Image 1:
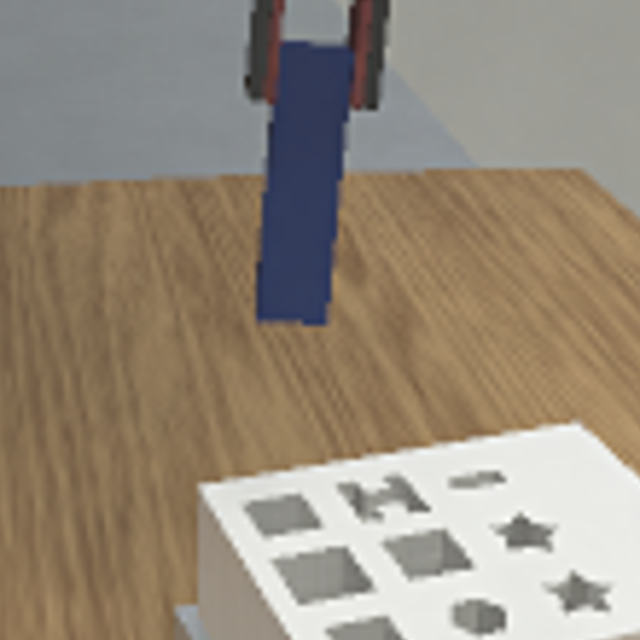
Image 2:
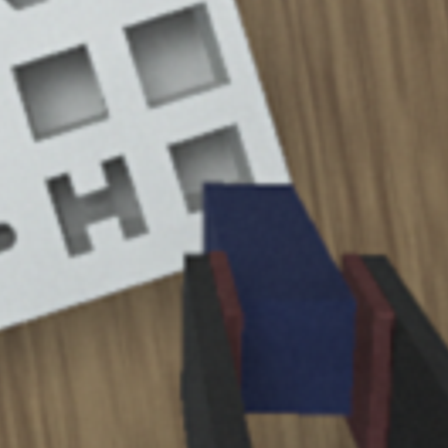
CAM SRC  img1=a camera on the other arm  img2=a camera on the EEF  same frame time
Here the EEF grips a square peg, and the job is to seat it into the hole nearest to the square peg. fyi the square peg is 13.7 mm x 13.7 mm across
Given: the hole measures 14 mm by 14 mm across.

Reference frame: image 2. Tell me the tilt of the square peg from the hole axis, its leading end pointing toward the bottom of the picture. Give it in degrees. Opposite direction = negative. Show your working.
Leading end at (246, 225)
50 mm back along its center line: (289, 348)
If it were straight, that would be at (310, 288)
The difference has a component of 61.4 px toward the bottom of the picture
At about 8.65 px/mm, that's 61.4 / 8.65 = 7.1 mm
Its back end leans asin(7.1 / 50) = 8° that way, so its leading end points toward the top of the picture
Answer: -8
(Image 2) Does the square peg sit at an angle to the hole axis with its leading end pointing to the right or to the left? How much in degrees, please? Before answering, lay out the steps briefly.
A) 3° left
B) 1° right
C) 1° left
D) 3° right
Leading end at (246, 225)
50 mm back along its center line: (289, 348)
If it were straight, that would be at (310, 288)
The difference has a component of 20.1 px to the left
At about 8.67 px/mm, that's 20.1 / 8.67 = 2.3 mm
Its back end leans asin(2.3 / 50) = 3° that way, so its leading end points to the right
Answer: D
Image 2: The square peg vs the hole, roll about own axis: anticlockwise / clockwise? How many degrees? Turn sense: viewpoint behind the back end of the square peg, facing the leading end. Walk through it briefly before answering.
Across its leading end, its midline runs from (201, 225) to (290, 226)
Matched to the hole, that would run from (203, 238) to (289, 212)
So it's rolled about 18° clockwise
Answer: clockwise, 18°
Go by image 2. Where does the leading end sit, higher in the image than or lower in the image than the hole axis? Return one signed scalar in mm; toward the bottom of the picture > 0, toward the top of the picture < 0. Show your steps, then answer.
Leading end at (246, 225), hole at (212, 169)
Gap along the axis ≈ 44.3 mm
Pushed straight in, it lands at (211, 192)
Its miss has a component of 23.5 px toward the bottom of the picture
Scale that way ≈ 5.27 px/mm
Offset = 23.5 / 5.27 = 4.5 mm
Answer: 4.5
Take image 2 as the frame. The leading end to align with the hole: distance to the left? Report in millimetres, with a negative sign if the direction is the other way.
-0.2
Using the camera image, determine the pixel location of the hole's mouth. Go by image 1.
(282, 515)
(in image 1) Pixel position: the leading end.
(290, 313)
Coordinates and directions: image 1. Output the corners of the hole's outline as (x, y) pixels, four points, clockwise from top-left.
(239, 503), (301, 492), (325, 527), (262, 538)
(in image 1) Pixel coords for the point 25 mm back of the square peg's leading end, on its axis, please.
(301, 189)
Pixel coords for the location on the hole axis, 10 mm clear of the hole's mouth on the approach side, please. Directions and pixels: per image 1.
(284, 474)
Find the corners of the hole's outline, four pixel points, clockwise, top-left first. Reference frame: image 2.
(166, 145), (236, 122), (258, 192), (188, 215)
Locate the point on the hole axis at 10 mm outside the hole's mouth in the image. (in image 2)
(219, 174)
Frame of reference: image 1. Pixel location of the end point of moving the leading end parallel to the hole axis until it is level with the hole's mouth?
(282, 503)
